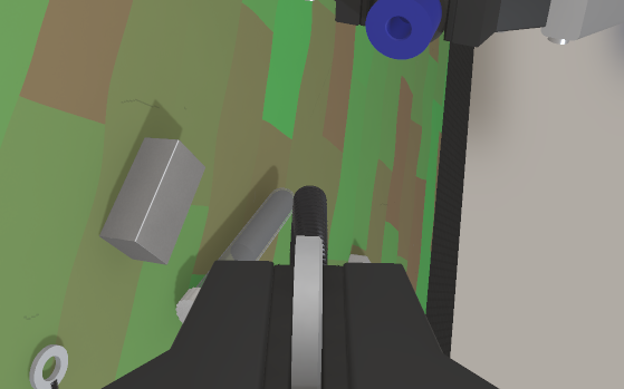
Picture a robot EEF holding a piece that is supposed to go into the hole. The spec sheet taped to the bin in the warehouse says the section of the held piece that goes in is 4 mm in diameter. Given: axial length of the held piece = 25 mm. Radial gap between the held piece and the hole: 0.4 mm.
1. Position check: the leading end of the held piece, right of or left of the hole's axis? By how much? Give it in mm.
Right, 3 mm
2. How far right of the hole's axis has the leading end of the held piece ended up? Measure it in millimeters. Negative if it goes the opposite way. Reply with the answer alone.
3
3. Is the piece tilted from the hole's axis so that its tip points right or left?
Left
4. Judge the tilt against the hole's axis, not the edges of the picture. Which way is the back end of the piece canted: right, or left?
It's canted right.
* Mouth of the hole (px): [398, 28]
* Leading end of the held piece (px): [309, 198]
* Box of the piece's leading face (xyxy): [292, 184, 326, 212]
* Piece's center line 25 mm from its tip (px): [306, 382]
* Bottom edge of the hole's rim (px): [397, 39]
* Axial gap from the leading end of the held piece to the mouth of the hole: 57 mm
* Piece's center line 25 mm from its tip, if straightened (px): [205, 367]
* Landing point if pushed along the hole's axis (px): [414, 29]
